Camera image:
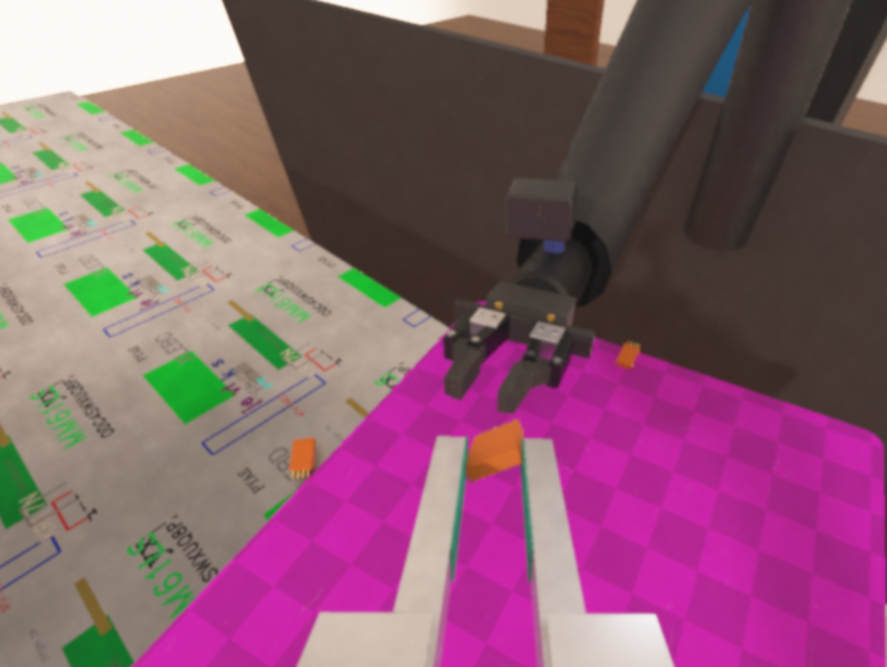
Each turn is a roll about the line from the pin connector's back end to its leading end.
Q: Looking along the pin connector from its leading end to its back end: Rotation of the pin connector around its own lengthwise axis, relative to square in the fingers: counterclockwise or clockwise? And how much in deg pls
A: clockwise, 25 degrees
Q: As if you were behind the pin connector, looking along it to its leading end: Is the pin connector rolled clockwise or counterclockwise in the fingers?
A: counterclockwise
